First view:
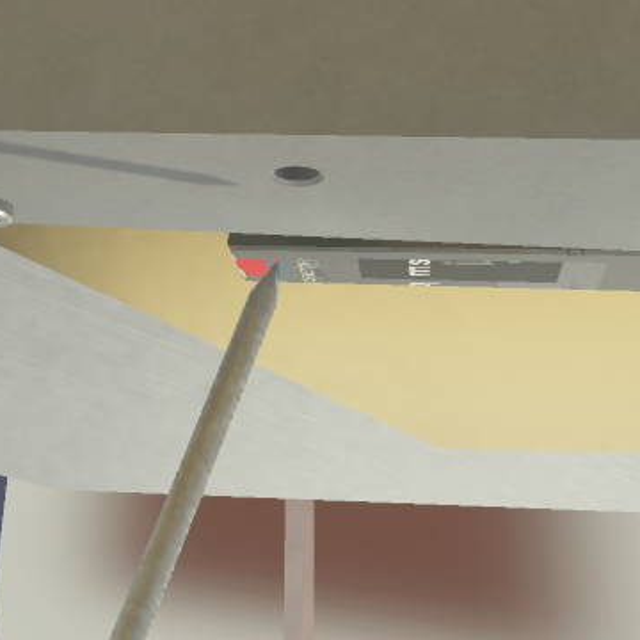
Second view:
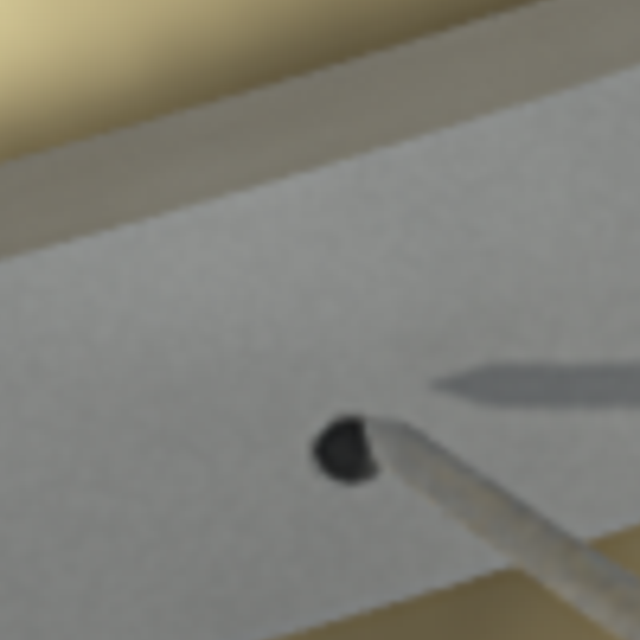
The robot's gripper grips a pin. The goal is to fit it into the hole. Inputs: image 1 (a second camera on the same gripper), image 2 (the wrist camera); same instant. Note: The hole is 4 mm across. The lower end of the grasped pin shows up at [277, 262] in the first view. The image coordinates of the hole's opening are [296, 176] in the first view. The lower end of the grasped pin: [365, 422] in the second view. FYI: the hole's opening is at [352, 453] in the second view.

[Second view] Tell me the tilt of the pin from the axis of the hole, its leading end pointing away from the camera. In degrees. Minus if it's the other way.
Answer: -3
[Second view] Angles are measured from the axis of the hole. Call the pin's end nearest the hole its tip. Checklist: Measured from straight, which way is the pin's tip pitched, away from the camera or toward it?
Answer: The tip is pitched 3° toward the camera.
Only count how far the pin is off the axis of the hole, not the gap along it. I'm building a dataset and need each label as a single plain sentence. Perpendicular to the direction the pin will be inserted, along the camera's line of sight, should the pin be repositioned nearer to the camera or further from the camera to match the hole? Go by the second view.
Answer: It should be repositioned further from the camera.
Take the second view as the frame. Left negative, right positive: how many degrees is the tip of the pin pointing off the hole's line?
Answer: -19°
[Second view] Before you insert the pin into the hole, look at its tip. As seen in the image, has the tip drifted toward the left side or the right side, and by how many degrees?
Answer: The left side, 19 degrees
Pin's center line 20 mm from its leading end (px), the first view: [200, 457]
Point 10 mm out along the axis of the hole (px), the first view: [295, 278]
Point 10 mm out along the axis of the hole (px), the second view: [363, 513]
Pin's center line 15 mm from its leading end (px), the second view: [488, 510]
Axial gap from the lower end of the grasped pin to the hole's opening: 7.3 mm
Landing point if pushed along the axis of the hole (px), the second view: [357, 383]
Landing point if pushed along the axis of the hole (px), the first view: [278, 191]
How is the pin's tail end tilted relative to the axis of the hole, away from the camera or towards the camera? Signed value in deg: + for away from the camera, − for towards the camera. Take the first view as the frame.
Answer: -6
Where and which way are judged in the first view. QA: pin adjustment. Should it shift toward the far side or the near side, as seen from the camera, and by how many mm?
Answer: Near side, 3.8 mm
